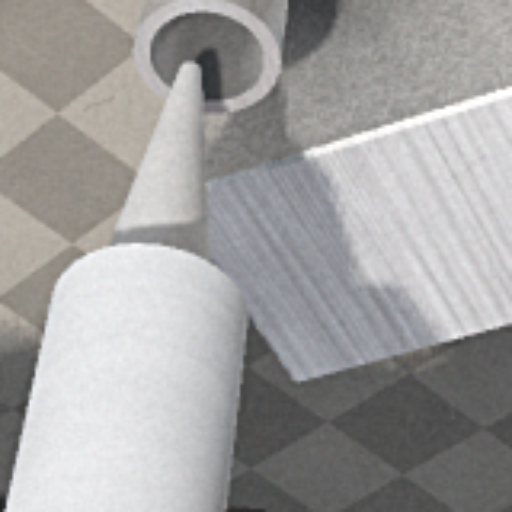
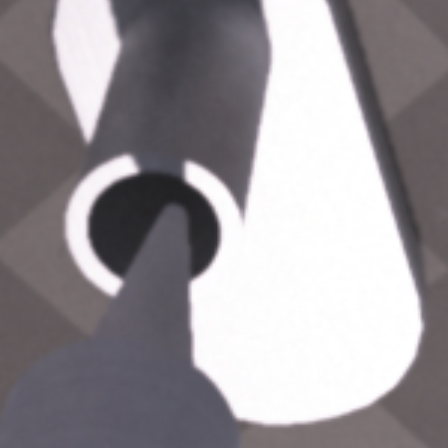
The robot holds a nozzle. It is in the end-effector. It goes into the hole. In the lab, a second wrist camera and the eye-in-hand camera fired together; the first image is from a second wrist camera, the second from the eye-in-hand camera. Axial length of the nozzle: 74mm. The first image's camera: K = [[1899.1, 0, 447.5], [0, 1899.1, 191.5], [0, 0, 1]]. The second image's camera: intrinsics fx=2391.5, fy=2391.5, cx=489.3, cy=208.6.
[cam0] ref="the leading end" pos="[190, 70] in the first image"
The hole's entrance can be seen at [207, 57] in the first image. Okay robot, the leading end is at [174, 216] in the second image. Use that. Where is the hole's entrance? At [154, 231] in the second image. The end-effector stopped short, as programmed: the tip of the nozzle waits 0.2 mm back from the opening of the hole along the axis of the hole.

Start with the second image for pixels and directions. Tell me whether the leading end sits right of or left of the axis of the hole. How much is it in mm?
right, 1.3 mm
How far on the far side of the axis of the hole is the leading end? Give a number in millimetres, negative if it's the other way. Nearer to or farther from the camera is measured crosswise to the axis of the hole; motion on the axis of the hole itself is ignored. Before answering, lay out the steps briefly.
The second image: leading end at [174, 216], hole at [154, 231]
The first image: leading end at [190, 70], hole at [207, 57]
Let g be the gap along the axis, d the offset away from the second image's camera, and s the offset to the right in the second image
s ≈ 1.3 mm
In the second image it looks -1.6 mm out along the axis: 0.5 g + 0.86 d - 0.01 s = -1.6
In the first image it looks 1.5 mm out along the axis: 0.64 g - 0.77 d - 0.04 s = 1.5
Solving: g = 0.1 mm, d = -1.9 mm
Answer: -1.9
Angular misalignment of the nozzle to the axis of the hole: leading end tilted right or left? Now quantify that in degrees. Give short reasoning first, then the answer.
Leading end at [174, 216]
30 mm back along its center line: [124, 423]
If it were straight, that would be at [126, 425]
The difference has a component of 1.7 px left
At about 14.57 px/mm, that's 1.7 / 14.57 = 0.1 mm
Its tail end leans asin(0.1 / 30) = 0° that way
Answer: 0 degrees
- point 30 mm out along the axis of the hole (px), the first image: [170, 280]
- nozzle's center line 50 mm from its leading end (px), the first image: [122, 483]
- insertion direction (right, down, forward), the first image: [0.01, -0.68, 0.73]
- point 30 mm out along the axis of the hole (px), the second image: [103, 442]
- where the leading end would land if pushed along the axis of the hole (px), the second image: [174, 215]
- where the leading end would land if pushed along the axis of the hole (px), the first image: [190, 69]
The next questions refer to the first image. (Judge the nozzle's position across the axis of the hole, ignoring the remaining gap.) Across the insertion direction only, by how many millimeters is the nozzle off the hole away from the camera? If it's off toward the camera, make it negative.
+1.8 mm
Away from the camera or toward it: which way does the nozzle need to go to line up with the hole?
toward
